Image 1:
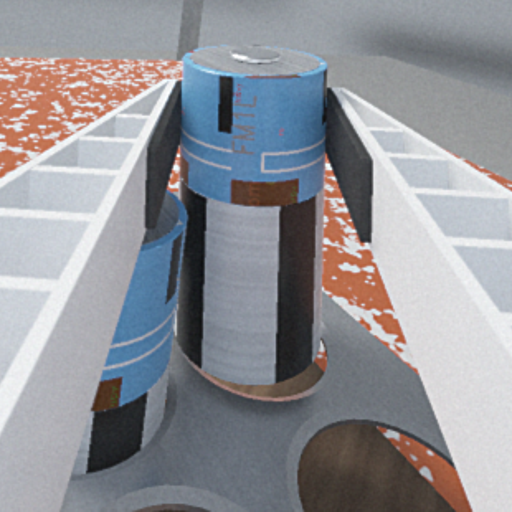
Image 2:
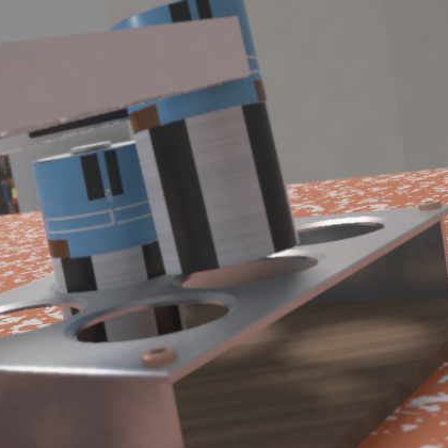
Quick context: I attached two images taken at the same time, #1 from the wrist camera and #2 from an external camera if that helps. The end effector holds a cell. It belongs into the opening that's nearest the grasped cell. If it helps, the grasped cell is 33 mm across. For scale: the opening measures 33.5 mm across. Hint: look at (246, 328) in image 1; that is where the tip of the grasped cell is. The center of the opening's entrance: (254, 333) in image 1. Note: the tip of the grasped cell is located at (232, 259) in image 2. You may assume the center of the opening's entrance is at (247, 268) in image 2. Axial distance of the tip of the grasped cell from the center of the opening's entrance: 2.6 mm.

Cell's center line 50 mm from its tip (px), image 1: (253, 106)
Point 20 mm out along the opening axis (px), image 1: (264, 246)
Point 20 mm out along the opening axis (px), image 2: (233, 187)
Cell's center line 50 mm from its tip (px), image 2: (185, 58)
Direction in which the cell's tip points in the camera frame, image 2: [0.24, 0.97, 0.06]
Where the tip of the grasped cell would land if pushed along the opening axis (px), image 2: (234, 269)
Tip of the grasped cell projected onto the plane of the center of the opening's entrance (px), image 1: (245, 340)
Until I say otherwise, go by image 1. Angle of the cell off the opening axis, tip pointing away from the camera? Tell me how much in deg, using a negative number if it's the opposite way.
+2
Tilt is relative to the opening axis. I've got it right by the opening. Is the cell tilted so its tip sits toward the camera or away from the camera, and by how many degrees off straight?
Tip away from the camera, 2°
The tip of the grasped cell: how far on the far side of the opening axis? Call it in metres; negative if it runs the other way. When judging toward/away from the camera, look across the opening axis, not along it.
-0.0028
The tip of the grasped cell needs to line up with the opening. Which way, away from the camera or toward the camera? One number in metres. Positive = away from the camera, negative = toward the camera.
+0.0028
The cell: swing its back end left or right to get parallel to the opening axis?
Right
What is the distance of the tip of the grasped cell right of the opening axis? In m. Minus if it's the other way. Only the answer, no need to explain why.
-0.0019
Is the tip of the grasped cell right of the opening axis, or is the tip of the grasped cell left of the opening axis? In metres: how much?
Left, 0.0019 m
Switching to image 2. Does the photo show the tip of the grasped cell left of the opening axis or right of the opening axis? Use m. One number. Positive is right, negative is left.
-0.0033
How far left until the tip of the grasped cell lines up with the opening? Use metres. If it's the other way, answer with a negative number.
-0.0033
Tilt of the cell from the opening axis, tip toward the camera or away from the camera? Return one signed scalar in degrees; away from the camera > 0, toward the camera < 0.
-4
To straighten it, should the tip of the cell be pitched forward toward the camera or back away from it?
The tip should be pitched back away from the camera.
